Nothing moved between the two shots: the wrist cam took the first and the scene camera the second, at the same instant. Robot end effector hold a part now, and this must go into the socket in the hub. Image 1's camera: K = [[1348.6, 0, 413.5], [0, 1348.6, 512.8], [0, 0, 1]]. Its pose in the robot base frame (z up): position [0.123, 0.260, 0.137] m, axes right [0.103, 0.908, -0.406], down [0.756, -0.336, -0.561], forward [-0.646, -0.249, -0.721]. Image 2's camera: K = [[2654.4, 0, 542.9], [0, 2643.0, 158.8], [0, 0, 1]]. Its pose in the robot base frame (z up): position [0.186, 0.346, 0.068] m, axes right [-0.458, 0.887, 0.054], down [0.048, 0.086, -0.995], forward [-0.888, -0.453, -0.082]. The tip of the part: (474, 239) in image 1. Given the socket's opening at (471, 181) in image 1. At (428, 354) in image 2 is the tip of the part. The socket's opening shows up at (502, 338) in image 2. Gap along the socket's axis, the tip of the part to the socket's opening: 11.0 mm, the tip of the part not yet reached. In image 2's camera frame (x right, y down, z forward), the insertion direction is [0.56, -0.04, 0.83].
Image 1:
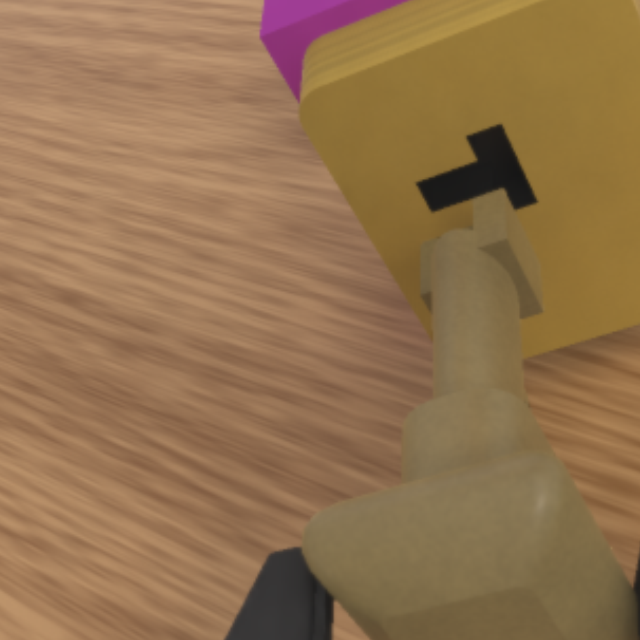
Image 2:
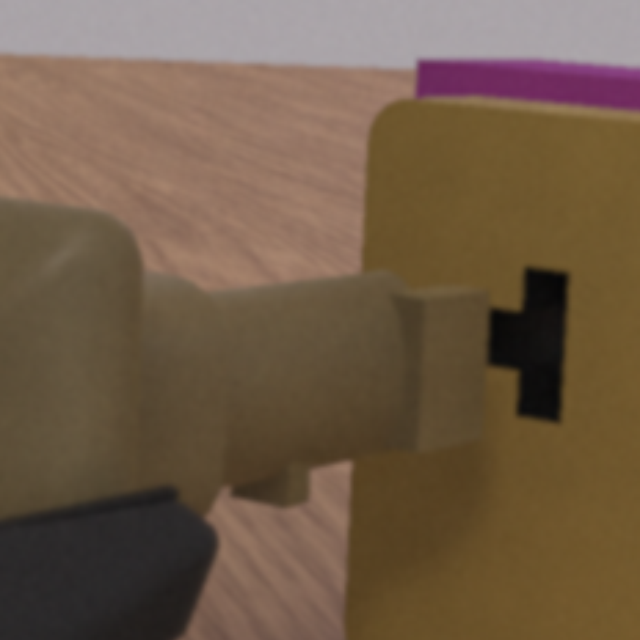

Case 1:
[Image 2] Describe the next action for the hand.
It's lined up and straight, so guide it straight in.
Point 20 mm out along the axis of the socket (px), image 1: (474, 287)
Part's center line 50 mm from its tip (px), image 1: (485, 566)
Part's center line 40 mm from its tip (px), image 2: (101, 408)
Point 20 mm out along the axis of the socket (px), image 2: (363, 361)
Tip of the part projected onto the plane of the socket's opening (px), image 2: (501, 342)
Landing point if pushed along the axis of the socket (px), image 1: (472, 183)
